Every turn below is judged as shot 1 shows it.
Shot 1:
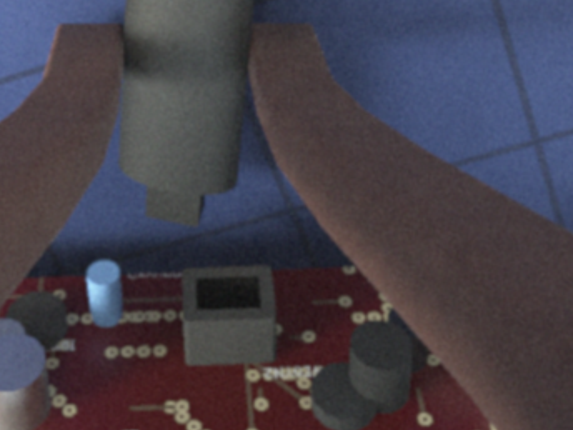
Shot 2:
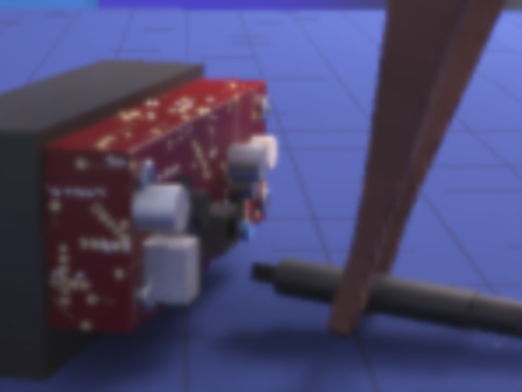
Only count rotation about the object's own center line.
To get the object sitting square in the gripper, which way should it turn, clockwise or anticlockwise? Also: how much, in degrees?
Anticlockwise, 13.8 deg

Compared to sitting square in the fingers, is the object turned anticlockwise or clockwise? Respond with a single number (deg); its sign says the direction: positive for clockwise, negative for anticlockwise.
+13.8
